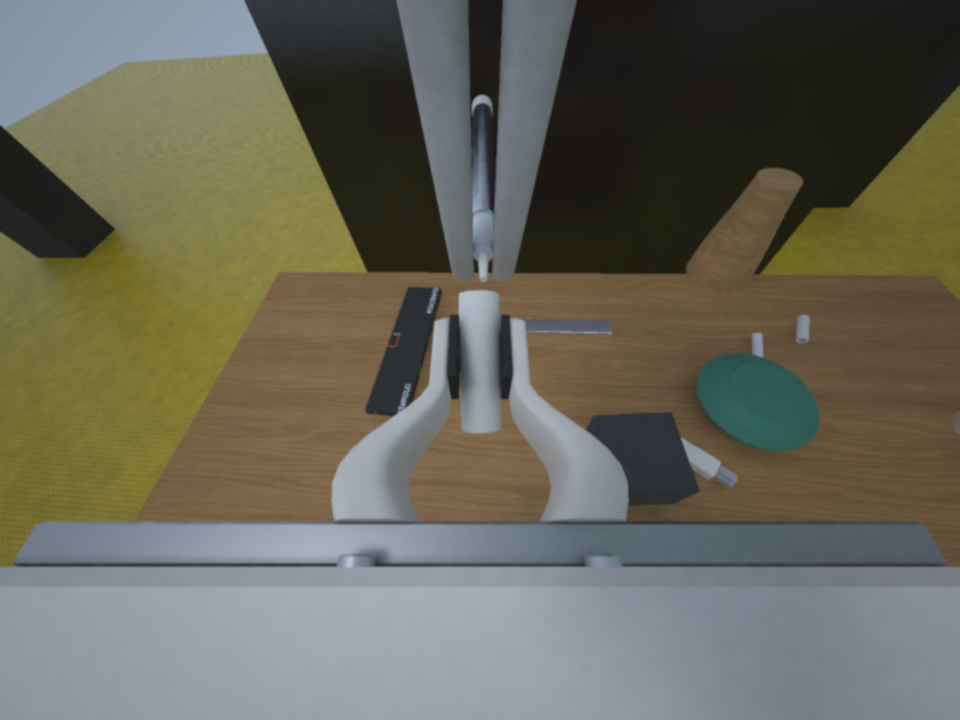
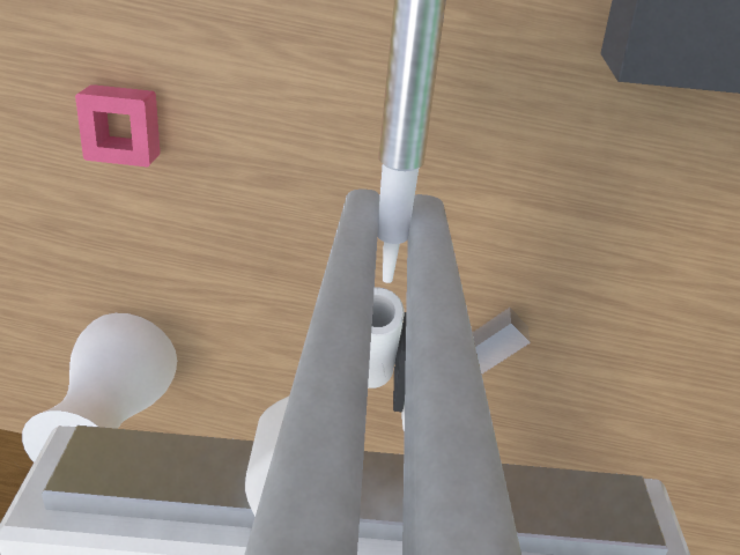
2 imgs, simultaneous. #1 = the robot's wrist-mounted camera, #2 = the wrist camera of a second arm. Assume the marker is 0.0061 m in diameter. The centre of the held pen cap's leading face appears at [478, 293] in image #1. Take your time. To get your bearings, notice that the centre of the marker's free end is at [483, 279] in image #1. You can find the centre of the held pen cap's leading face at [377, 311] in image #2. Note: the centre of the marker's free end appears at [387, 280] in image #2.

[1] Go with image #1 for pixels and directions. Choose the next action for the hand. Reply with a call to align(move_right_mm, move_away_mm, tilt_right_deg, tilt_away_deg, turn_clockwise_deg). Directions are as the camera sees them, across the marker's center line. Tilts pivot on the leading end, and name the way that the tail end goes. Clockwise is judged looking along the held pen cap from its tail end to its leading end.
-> align(1.2, 1.3, -1, -33, 0)
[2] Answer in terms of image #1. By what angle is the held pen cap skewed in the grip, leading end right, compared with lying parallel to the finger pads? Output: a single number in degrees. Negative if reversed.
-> -1
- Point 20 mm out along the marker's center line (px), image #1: [483, 344]
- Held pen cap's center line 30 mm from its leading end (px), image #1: [481, 416]
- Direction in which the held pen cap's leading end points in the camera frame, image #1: [-0.02, -1.00, -0.02]
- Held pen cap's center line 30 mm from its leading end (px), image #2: [372, 362]
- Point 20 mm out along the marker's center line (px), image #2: [377, 365]
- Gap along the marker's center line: 6 mm
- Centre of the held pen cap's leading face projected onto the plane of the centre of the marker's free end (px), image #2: [380, 283]
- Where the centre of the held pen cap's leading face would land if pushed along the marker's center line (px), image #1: [478, 275]
